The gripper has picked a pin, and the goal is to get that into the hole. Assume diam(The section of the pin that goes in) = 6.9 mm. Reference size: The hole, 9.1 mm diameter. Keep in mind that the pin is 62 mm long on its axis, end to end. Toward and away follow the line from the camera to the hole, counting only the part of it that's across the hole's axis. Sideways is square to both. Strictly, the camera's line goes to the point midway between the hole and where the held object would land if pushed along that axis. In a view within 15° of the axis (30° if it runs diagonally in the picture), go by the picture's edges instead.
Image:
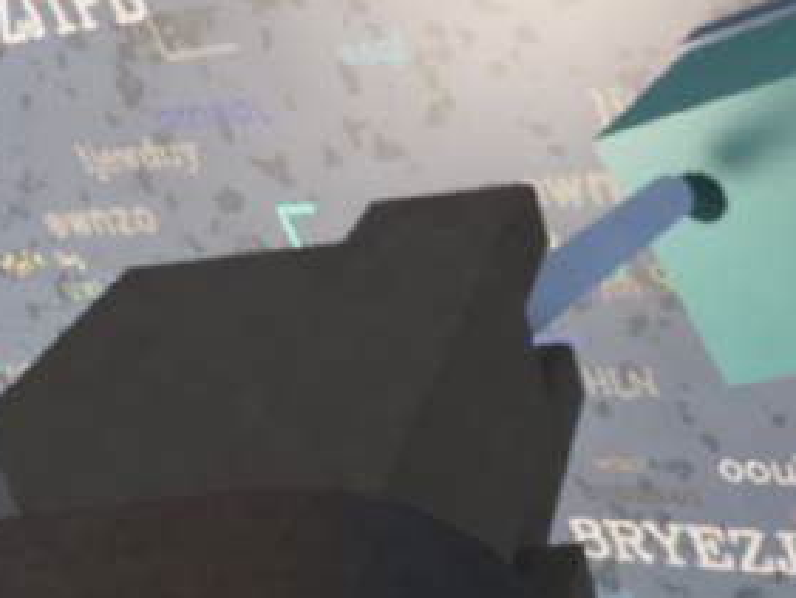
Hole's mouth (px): (699, 197)
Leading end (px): (671, 196)
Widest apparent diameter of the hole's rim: 61 px
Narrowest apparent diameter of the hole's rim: 46 px
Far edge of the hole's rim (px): (685, 215)
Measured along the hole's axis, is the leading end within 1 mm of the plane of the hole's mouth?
No
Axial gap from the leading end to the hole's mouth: 8 mm
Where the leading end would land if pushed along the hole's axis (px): (693, 170)
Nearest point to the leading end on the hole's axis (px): (678, 224)
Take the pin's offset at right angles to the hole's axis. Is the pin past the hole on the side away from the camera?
No
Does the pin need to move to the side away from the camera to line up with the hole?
Yes
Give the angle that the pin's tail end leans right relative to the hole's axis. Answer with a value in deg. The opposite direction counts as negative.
-7.5
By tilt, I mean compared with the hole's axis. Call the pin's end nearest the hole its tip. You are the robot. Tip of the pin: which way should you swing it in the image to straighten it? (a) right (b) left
b
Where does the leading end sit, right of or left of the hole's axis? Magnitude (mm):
Left, 3 mm
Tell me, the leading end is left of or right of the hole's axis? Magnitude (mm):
Left, 3 mm
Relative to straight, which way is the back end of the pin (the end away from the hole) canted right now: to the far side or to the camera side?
Camera side
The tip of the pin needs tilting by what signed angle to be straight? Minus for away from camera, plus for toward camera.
+7.4°
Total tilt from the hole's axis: 10.5 deg
